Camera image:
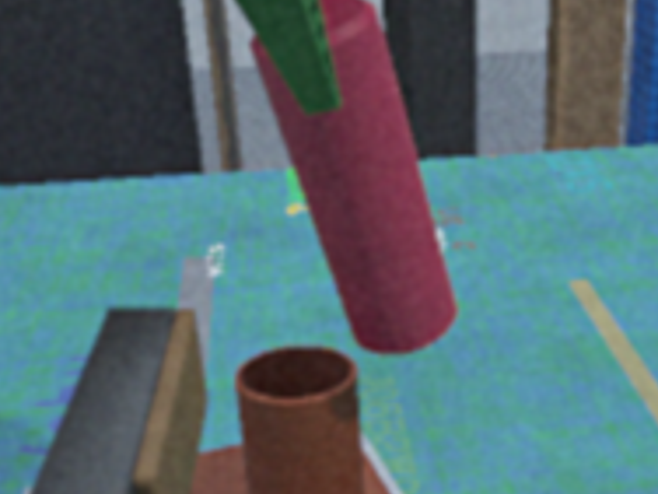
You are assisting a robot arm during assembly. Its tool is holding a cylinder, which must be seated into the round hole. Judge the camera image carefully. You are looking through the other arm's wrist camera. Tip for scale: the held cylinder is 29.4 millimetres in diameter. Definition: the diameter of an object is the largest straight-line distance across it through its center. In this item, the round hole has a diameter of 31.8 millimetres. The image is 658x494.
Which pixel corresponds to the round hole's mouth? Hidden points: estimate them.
(296, 371)
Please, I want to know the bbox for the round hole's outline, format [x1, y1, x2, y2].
[239, 346, 352, 399]
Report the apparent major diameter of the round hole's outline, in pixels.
113 px
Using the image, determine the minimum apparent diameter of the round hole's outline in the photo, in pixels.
53 px
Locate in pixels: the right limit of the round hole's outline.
(352, 368)
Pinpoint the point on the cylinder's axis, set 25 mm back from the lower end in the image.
(382, 249)
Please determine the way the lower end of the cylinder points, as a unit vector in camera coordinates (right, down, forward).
[0.23, 0.75, 0.61]
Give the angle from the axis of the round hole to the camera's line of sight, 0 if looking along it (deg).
62°
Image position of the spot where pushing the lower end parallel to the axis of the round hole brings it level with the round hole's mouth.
(408, 381)
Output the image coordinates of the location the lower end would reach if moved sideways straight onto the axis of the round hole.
(291, 316)
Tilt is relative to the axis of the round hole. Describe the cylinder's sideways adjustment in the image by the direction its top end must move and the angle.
Right, 13°
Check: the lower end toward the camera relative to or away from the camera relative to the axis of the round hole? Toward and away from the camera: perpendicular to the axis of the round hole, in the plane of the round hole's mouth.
Toward
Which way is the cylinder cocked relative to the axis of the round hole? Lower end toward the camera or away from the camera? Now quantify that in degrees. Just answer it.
Away, 9°
